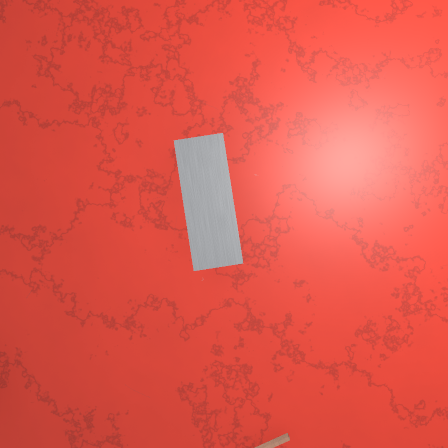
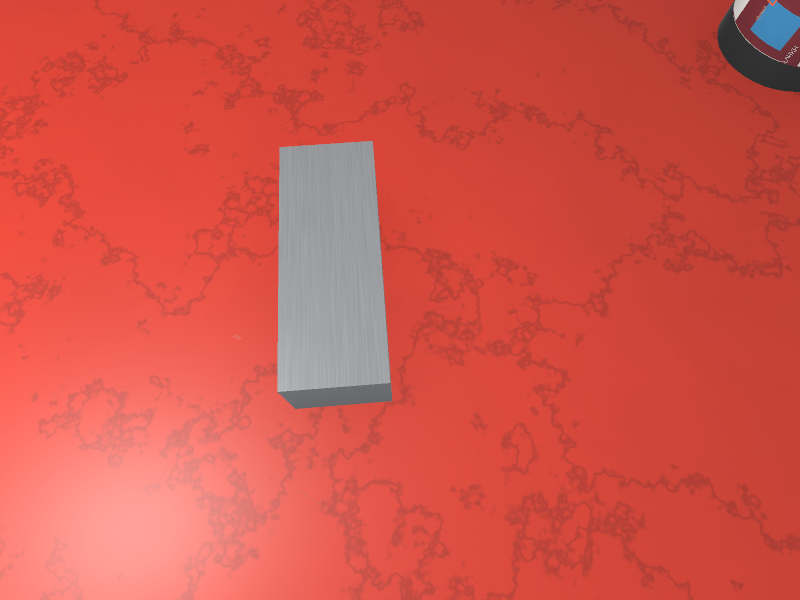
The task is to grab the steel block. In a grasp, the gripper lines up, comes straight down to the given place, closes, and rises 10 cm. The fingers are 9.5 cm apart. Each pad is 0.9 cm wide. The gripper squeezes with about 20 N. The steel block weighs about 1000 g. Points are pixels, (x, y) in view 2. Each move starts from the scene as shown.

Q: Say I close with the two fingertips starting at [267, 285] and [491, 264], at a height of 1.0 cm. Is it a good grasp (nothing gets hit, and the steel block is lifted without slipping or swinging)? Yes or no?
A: Yes

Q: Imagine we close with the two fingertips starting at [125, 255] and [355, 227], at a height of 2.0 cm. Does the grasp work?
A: No.

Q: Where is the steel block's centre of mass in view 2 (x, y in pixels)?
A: [334, 271]
